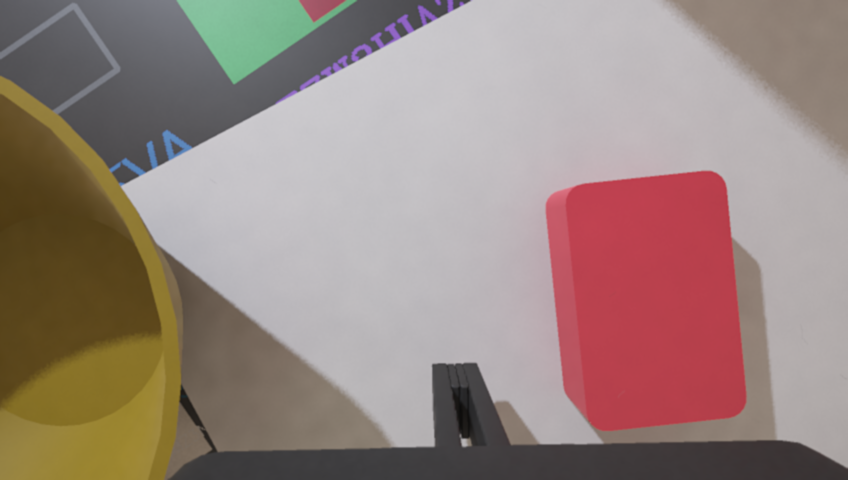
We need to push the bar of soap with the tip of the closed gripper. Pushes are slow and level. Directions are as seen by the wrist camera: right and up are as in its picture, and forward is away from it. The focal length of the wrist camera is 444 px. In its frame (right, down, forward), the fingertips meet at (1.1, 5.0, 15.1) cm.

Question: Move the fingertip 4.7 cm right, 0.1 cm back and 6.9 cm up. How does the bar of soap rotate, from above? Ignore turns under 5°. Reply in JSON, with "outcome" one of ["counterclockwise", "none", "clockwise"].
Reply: {"outcome": "clockwise"}

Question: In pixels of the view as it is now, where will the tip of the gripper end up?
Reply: (594, 181)

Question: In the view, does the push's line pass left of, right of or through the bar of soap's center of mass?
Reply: Left of it
